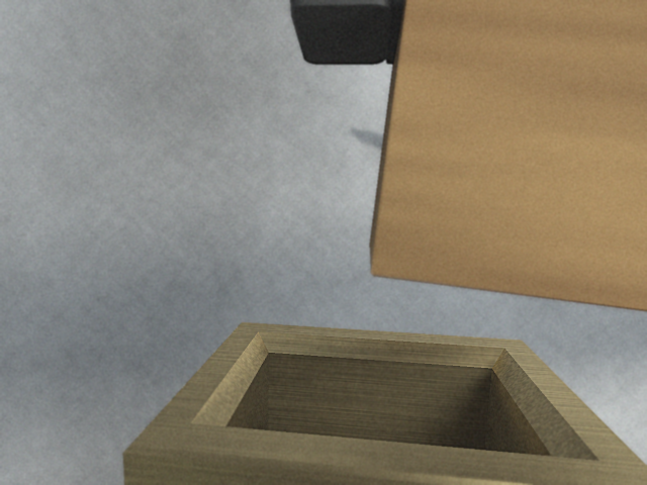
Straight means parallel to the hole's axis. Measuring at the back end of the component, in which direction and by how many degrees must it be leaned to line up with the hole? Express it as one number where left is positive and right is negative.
+4.8°

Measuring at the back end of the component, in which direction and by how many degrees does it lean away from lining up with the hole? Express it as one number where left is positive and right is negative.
-4.8°

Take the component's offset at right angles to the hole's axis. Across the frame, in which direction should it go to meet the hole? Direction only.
left

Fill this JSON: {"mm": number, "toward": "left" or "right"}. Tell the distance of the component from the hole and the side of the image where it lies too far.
{"mm": 11.4, "toward": "right"}
